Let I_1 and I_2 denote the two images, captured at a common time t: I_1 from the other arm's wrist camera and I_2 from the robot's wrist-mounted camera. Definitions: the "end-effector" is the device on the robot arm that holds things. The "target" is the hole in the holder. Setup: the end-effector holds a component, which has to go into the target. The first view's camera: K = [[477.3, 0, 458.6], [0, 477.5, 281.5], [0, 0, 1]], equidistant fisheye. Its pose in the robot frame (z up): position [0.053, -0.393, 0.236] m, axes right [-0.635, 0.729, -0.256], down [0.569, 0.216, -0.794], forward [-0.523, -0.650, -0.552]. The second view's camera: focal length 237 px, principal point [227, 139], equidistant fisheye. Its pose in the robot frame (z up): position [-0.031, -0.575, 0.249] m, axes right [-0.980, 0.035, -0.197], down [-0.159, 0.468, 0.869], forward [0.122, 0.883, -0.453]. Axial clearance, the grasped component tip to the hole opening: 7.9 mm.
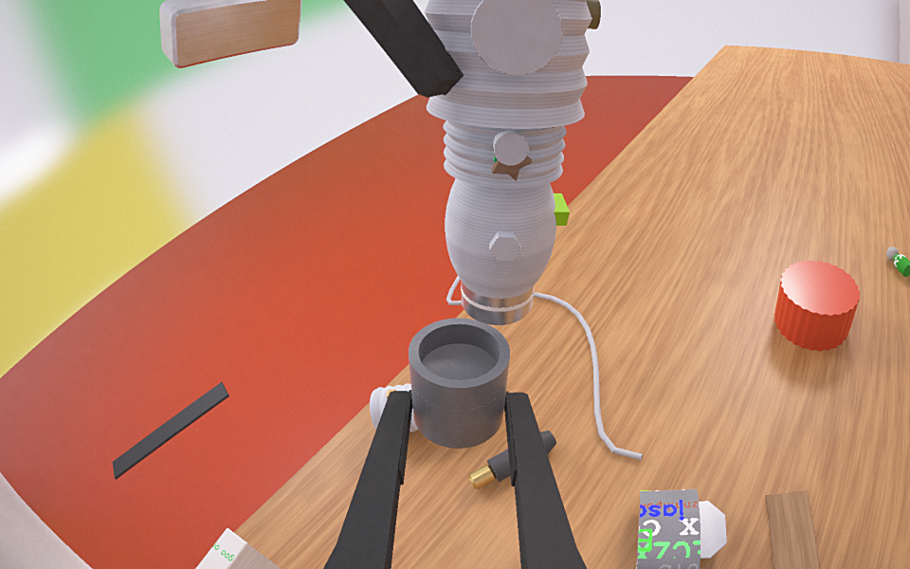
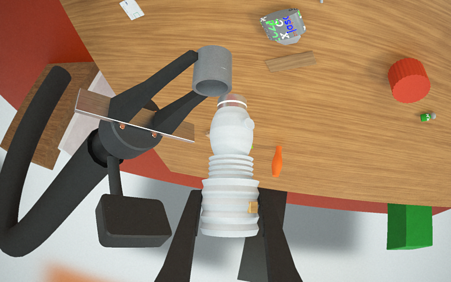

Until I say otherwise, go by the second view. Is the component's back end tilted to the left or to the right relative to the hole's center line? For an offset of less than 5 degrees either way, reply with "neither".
neither
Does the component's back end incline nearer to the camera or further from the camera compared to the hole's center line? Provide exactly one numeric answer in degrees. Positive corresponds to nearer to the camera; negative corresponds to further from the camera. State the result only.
0
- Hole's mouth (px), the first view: [459, 350]
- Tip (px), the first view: [496, 303]
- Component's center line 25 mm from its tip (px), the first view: [501, 213]
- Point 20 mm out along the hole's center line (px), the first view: [460, 283]
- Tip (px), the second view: [232, 99]
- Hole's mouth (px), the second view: [211, 87]
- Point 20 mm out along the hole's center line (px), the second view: [210, 117]
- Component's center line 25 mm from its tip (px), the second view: [231, 139]
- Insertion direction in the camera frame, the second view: [0.01, -0.96, 0.28]
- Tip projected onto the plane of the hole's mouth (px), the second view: [232, 88]
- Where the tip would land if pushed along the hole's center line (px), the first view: [494, 327]
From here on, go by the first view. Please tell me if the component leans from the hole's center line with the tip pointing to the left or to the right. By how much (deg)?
Right, 1 degree
